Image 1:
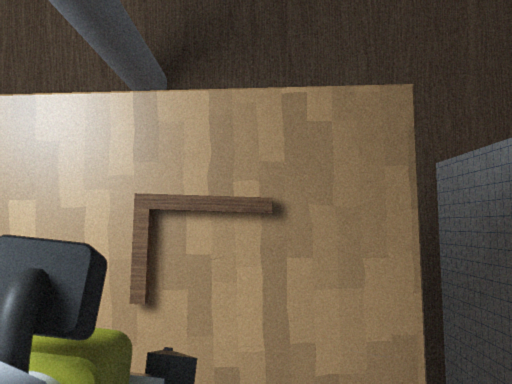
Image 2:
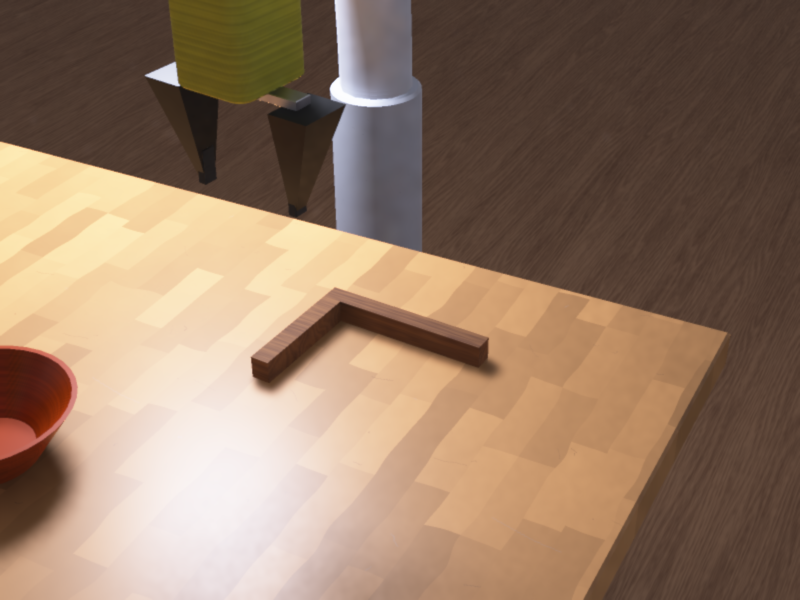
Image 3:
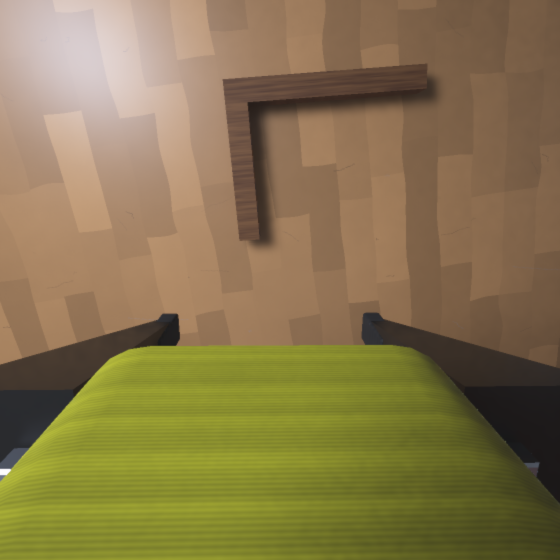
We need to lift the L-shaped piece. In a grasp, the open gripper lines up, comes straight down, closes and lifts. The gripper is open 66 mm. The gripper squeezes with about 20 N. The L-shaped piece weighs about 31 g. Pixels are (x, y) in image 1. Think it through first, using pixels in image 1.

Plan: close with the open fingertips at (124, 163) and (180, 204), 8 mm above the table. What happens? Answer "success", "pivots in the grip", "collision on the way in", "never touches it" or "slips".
Way in: a finger hits the L-shaped piece at (182, 201).
Answer: collision on the way in
